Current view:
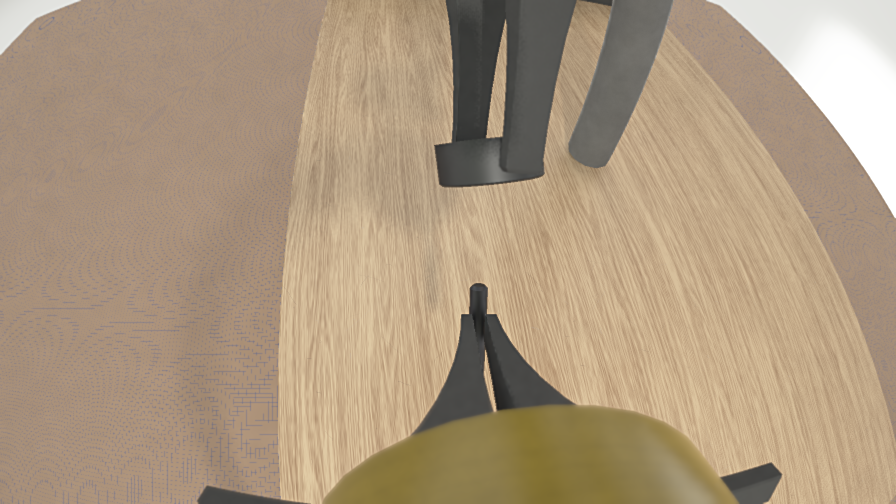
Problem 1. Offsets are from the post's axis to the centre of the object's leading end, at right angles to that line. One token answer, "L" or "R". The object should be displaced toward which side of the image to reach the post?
L
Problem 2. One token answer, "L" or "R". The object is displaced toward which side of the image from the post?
R
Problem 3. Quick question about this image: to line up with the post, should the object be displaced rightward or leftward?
It should be displaced leftward.
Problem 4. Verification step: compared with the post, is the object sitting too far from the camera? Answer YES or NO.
NO
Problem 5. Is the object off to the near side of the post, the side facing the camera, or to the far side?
near
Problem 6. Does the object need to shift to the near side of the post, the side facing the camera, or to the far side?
far
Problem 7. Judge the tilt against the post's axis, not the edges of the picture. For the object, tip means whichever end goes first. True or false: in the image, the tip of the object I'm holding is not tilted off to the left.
True
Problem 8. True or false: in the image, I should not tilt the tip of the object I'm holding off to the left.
False
